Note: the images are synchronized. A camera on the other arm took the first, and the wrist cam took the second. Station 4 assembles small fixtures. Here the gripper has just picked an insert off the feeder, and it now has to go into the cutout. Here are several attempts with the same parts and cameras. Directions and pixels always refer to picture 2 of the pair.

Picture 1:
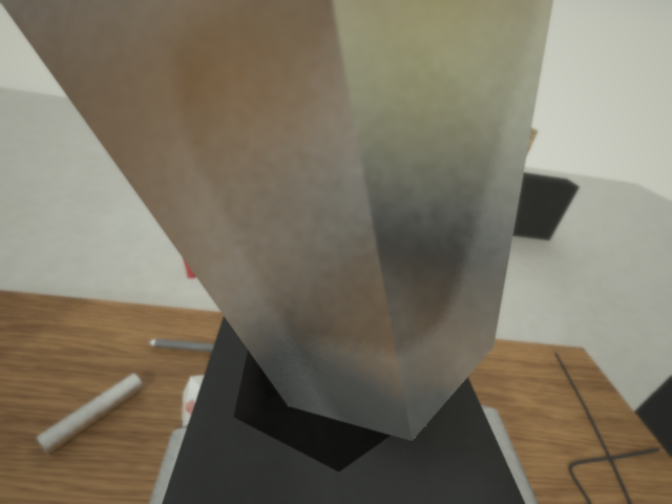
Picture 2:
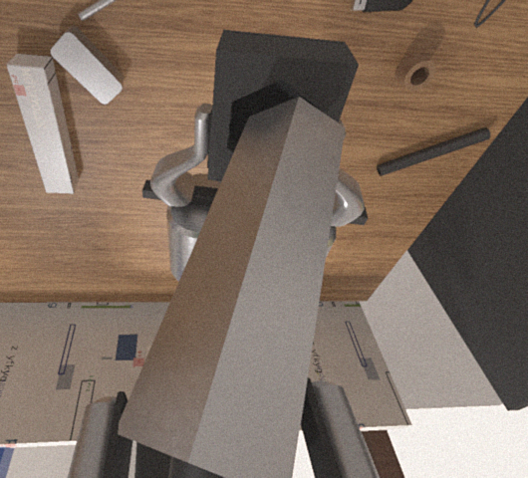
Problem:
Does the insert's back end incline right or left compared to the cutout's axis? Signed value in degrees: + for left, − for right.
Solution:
13

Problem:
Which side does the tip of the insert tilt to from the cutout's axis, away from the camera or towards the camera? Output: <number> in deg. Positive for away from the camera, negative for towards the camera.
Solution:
-8

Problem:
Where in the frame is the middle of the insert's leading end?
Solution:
(292, 144)

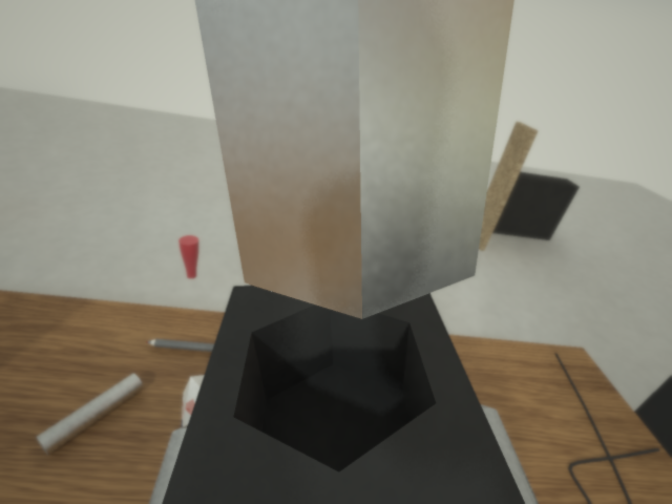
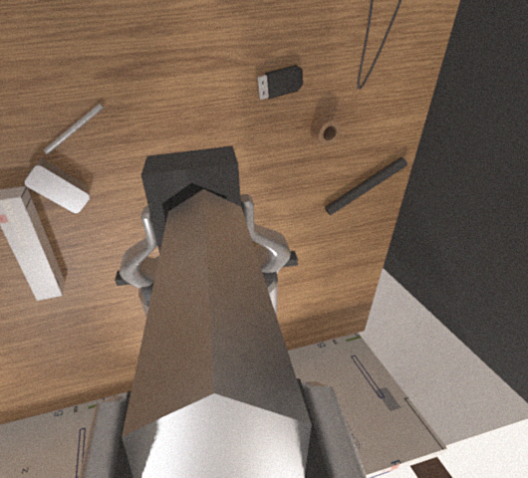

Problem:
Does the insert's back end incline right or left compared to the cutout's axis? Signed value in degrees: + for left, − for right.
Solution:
1

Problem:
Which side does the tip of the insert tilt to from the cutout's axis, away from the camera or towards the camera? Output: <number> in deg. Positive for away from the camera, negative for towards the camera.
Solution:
7

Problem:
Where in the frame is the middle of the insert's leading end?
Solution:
(206, 228)

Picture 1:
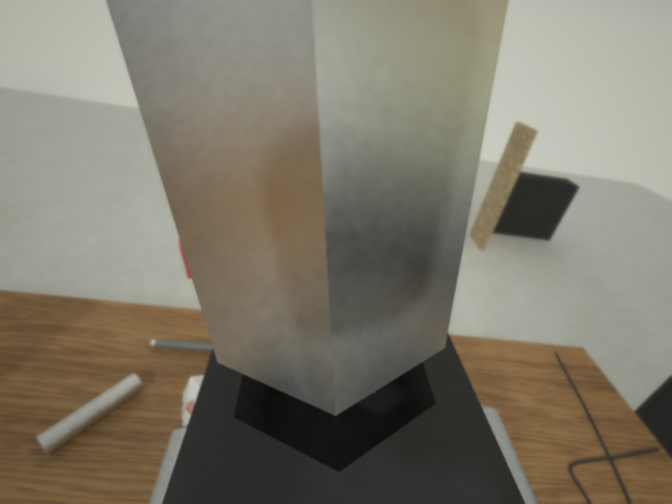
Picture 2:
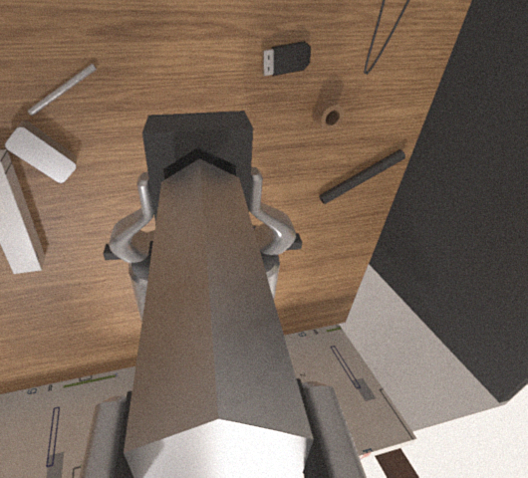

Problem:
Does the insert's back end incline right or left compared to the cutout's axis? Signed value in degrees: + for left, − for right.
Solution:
0

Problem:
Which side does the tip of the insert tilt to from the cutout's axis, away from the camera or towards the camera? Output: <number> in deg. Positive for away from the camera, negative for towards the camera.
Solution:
0

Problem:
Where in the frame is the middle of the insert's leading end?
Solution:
(201, 199)

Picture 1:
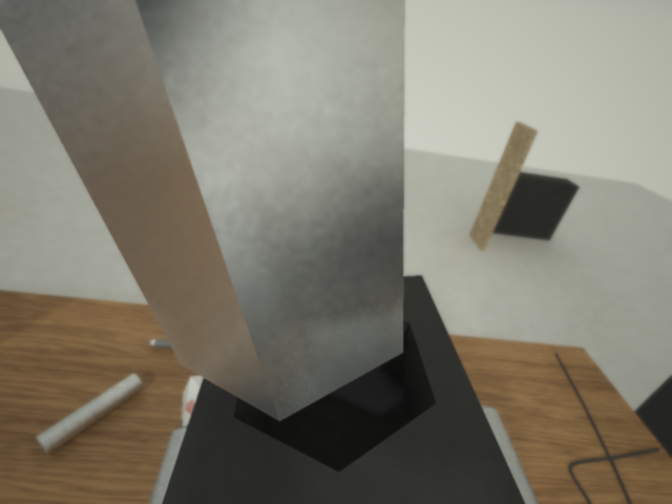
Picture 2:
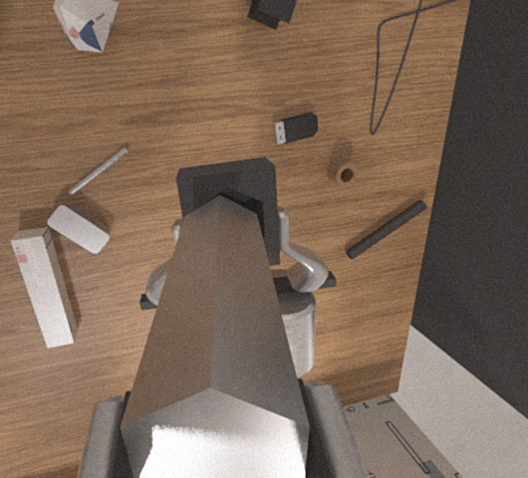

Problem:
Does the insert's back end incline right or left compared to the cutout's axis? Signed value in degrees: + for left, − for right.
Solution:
4

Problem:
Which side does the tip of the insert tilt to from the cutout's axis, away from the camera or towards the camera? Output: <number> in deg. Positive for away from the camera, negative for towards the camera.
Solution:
-2

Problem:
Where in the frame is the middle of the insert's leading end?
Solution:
(221, 234)

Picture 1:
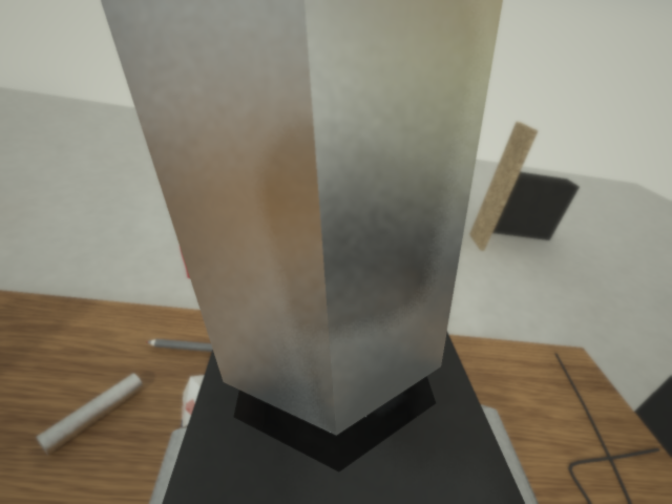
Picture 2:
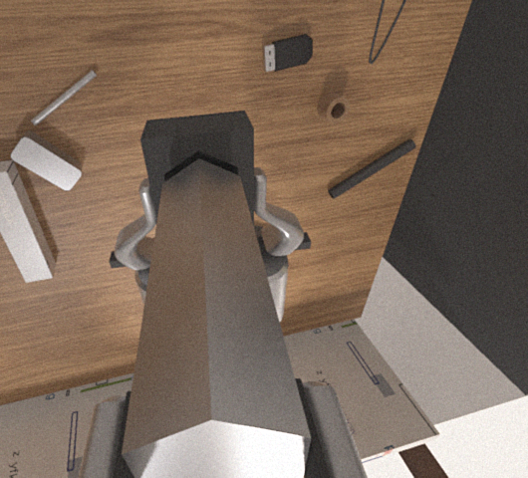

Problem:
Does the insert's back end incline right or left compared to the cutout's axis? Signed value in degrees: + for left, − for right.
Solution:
0

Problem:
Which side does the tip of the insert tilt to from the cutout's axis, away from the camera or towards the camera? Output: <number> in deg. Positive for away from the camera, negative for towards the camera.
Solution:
0

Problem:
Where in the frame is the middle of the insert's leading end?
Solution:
(203, 199)

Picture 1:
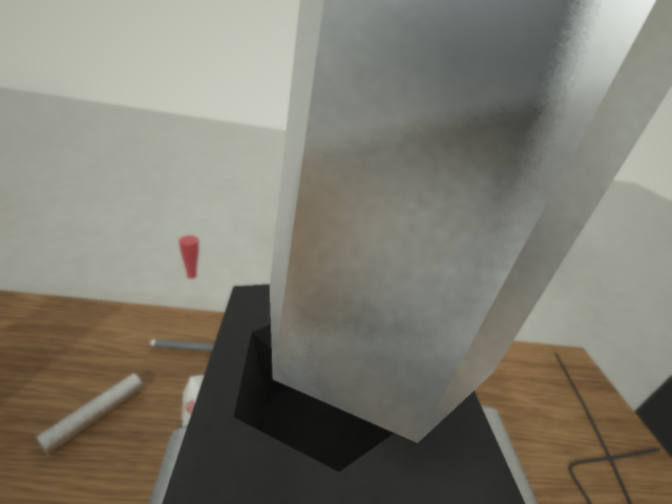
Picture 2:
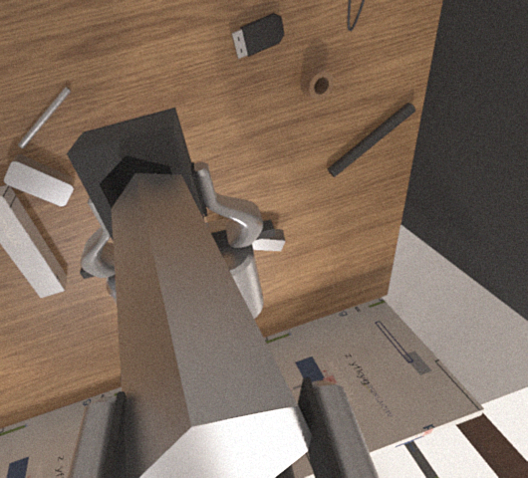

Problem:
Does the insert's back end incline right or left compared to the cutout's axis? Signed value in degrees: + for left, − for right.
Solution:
-11

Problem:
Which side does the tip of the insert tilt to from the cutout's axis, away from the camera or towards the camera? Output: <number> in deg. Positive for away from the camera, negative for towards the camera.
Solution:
6

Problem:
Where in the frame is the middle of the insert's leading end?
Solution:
(156, 209)
